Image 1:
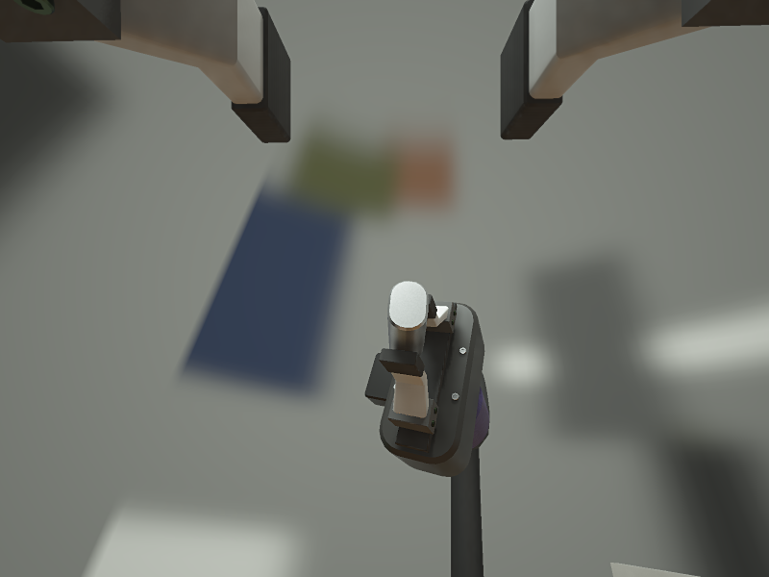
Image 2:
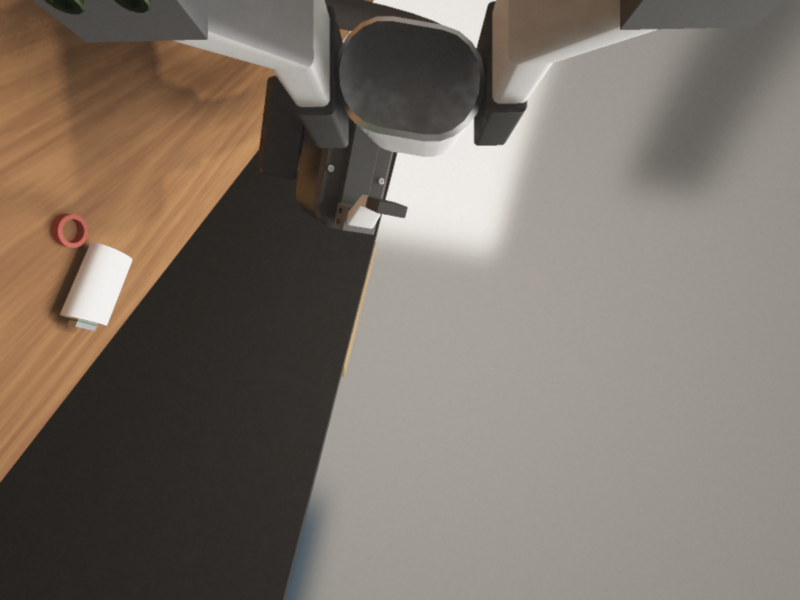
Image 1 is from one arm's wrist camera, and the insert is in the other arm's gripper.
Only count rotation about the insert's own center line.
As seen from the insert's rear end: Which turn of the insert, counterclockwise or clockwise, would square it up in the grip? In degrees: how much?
10.0° counterclockwise
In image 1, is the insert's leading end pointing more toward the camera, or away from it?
toward
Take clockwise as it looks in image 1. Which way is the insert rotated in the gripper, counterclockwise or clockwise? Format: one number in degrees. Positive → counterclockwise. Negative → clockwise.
10.0
